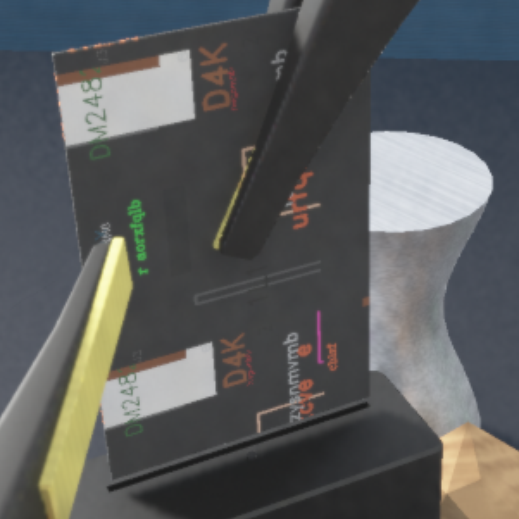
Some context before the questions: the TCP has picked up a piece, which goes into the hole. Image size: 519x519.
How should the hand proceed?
It's lined up and straight, so guide it straight in.
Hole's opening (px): (243, 445)
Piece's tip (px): (245, 436)
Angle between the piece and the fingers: 27°
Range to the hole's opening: 27.1 cm
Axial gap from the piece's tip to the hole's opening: 2.1 mm
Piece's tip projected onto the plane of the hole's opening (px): (246, 444)
